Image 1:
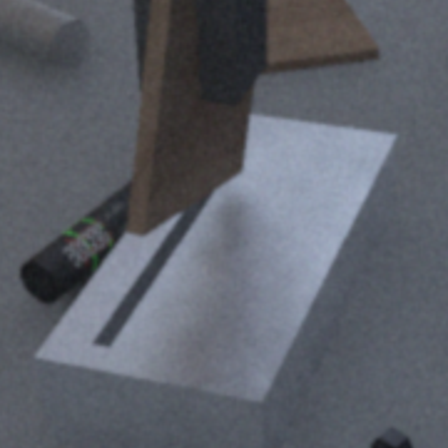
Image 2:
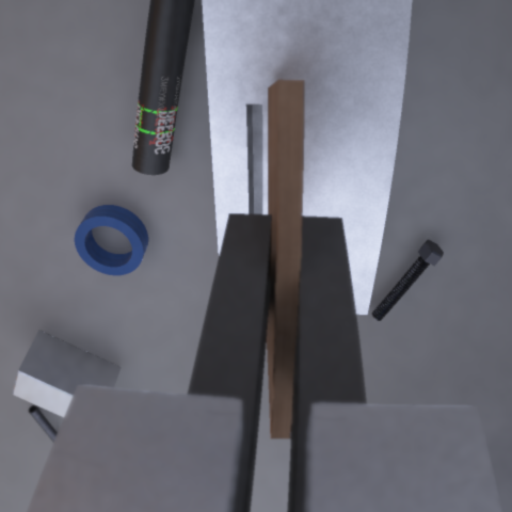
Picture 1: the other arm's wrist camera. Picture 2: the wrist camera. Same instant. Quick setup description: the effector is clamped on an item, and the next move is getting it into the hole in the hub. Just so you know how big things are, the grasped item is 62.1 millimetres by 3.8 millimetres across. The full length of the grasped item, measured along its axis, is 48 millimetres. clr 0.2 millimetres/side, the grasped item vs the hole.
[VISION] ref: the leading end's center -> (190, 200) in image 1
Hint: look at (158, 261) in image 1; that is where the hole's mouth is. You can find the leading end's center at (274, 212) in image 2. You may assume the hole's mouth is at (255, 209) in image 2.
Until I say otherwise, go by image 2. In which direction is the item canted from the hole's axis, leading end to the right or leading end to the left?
Left

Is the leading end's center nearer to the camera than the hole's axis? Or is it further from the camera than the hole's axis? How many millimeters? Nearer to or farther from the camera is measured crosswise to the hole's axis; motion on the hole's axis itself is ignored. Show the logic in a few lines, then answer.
Image 2: leading end at (274, 212), hole at (255, 209)
Image 1: leading end at (190, 200), hole at (158, 261)
Let g be the gap along the axis, d the offset away from image 2's camera, and s the offset to the right in image 2
s ≈ 5.1 mm
In image 2 it looks 0.1 mm out along the axis: 0.52 g + 0.85 d - 0.03 s = 0.1
In image 1 it looks 12.7 mm out along the axis: 0.83 g - 0.49 d - 0.28 s = 12.7
Solving: g = 12.6 mm, d = -7.4 mm
Final answer: 7.4 mm nearer

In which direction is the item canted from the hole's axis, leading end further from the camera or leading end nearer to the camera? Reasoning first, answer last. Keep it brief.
If it were straight, the item would be seen about 32° from end-on
It's seen about 14° from end-on
Its tail end leans 32 - 14 = 18° nearer to the camera, so its leading end points further from the camera
Final answer: Further
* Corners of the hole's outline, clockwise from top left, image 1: (199, 188), (215, 191), (109, 347), (91, 344)
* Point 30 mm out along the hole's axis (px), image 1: (146, 142)
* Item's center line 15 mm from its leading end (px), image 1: (198, 132)
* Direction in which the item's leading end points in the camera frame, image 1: [-0.15, 0.91, 0.39]
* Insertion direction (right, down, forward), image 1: [0.02, 0.77, 0.63]
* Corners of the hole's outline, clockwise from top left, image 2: (246, 104), (262, 104), (262, 293), (250, 293)
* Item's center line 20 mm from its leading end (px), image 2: (279, 234)
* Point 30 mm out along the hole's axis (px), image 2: (246, 277)
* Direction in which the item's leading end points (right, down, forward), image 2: [0.06, -0.38, 0.92]
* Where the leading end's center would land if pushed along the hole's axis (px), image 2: (276, 188)
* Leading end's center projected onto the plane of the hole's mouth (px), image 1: (193, 248)
